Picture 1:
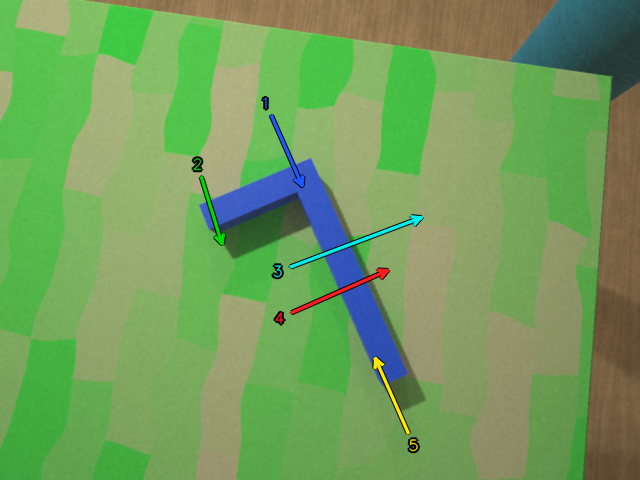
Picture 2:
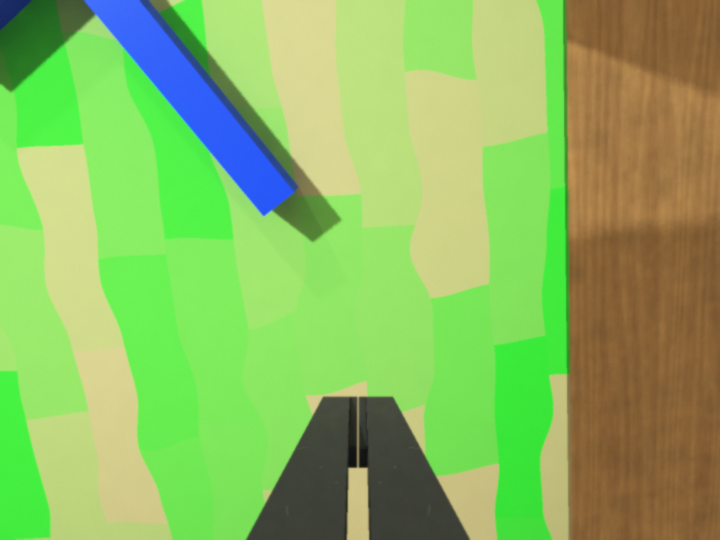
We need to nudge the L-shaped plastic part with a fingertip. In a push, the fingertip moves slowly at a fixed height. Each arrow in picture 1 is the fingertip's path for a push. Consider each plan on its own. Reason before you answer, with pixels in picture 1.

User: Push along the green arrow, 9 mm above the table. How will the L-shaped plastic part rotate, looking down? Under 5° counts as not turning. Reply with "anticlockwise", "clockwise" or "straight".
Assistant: Center of mass: [316, 249]
Path: [201, 177] to [221, 243]
Looking along the push, its line passes 48 mm right of the center of mass.
Pushing on the right turns it counterclockwise.
Answer: anticlockwise

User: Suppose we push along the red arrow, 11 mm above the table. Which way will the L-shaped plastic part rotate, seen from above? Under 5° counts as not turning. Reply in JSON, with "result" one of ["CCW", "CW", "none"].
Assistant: Center of mass: [316, 249]
Path: [292, 312] to [387, 270]
Looking along the push, its line passes 26 mm right of the center of mass.
Pushing on the right turns it counterclockwise.
Answer: {"result": "CCW"}
